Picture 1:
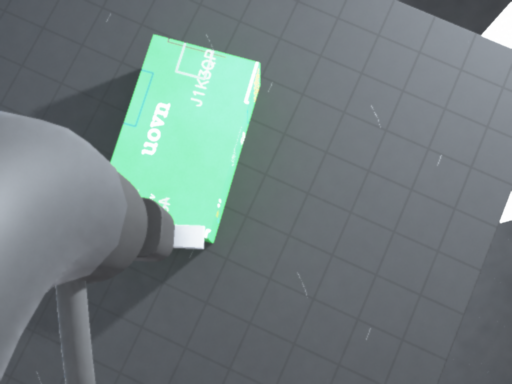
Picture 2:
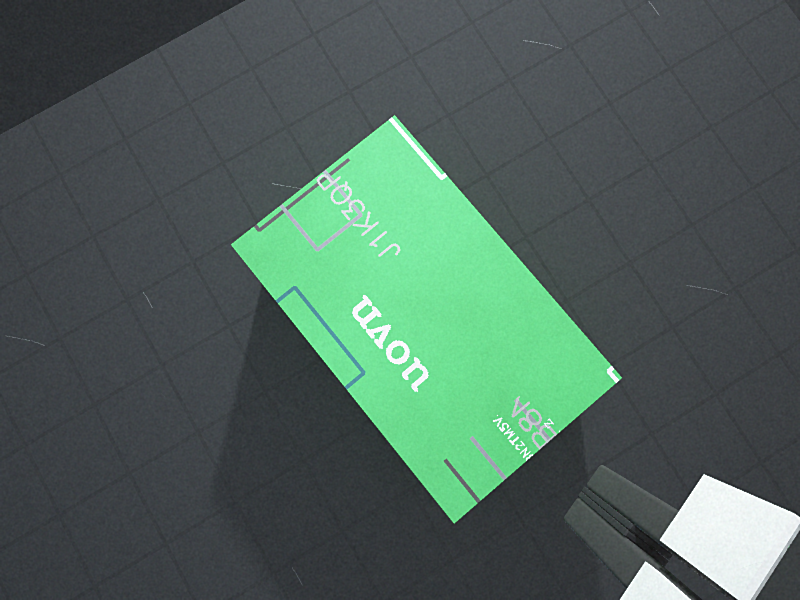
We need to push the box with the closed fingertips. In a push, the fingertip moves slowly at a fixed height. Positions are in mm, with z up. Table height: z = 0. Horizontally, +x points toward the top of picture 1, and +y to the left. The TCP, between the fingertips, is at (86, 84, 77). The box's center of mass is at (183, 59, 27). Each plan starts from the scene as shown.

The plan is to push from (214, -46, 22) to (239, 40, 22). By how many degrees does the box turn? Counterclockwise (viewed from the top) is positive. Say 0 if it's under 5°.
28

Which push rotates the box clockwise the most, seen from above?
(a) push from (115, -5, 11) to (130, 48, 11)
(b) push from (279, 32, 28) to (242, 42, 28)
(a)

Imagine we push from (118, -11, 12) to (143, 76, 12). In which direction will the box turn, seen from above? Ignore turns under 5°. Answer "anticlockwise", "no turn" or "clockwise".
clockwise
